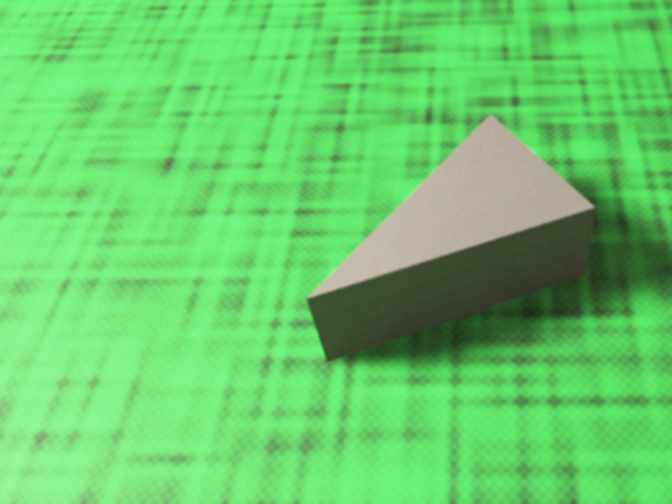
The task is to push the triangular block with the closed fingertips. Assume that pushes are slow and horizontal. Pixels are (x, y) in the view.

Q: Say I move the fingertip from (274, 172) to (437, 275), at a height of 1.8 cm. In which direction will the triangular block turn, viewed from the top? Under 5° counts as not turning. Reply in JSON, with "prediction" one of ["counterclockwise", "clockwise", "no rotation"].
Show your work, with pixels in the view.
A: In the view, it goes mostly right.
The center of mass is at (471, 235). Projected to the push's height, it's at (470, 219).
The push's line passes below the center of mass.
Pushing right, below the center of mass, turns it counterclockwise.
Answer: {"prediction": "counterclockwise"}
